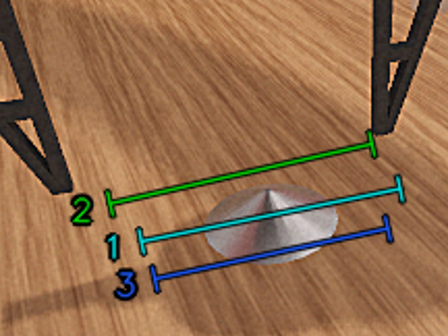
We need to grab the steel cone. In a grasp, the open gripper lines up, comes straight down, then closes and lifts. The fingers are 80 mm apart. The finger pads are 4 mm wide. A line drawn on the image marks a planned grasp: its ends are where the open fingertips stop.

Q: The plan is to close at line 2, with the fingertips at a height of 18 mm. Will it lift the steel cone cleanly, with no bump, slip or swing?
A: No.
